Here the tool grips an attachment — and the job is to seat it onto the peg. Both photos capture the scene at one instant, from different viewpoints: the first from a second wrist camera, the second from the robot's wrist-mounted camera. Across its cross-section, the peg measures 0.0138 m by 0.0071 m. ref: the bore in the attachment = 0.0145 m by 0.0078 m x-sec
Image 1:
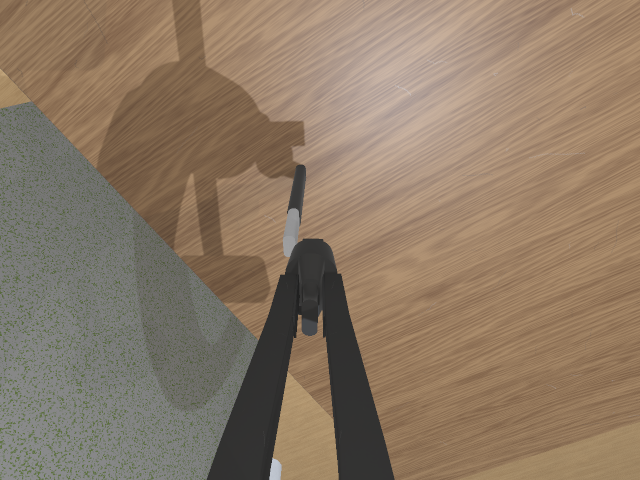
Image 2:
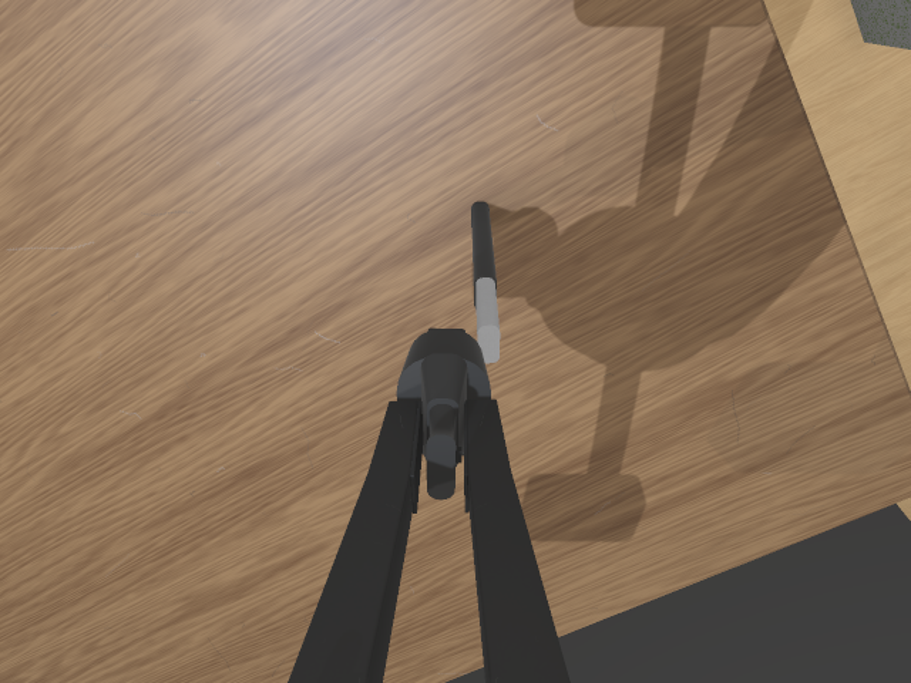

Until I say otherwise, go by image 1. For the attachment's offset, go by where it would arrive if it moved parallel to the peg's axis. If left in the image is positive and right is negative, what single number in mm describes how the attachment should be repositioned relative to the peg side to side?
+13.4 mm
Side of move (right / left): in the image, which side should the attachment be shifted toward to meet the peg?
Left
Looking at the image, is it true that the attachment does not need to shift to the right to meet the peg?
Yes
